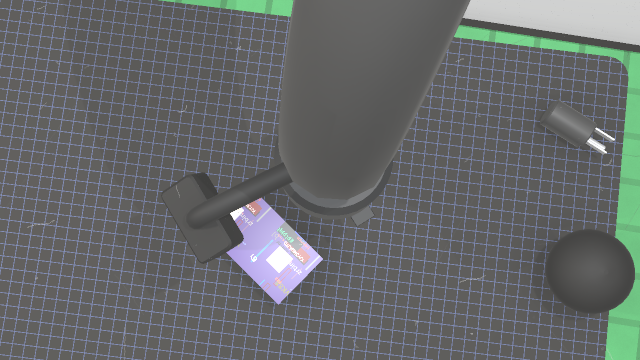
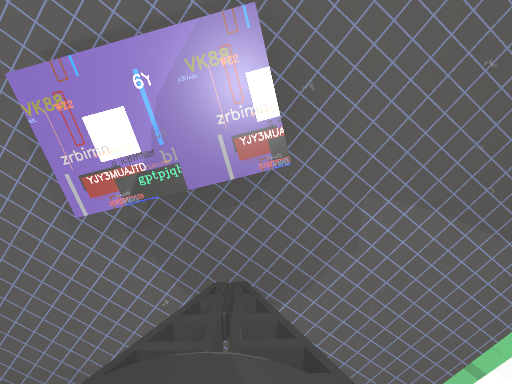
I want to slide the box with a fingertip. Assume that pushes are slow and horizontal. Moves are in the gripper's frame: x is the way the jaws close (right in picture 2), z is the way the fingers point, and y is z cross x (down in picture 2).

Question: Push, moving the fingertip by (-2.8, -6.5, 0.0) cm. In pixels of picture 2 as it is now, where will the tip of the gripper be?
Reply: (145, 148)

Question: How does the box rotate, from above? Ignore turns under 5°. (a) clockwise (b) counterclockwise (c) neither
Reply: a

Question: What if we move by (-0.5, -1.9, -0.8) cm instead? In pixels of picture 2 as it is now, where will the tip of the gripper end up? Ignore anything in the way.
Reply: (215, 266)
